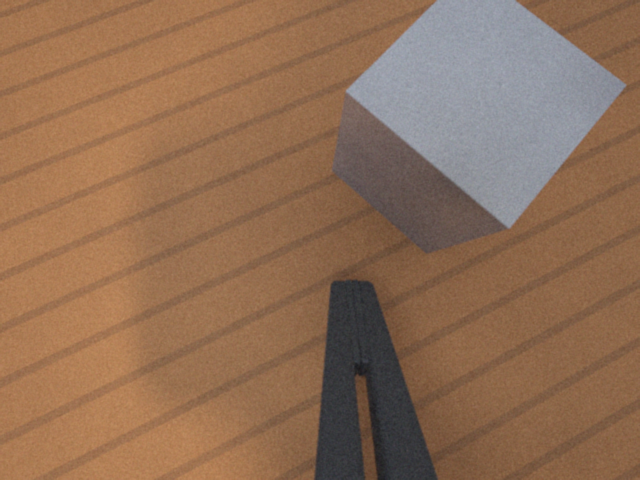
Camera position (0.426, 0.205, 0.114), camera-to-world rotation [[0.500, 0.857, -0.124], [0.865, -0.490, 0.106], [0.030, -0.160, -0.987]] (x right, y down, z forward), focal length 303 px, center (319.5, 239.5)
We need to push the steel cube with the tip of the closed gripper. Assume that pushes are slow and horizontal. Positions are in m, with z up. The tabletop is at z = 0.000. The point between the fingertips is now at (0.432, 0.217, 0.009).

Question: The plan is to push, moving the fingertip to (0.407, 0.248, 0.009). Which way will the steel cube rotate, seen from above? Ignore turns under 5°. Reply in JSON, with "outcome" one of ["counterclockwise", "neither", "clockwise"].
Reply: {"outcome": "clockwise"}

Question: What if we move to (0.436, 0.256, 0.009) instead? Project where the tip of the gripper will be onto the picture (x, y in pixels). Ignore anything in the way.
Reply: (449, 242)

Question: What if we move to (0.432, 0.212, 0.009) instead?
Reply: (335, 296)

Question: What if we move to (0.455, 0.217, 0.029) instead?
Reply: (403, 361)

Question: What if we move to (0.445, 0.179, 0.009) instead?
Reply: (270, 382)
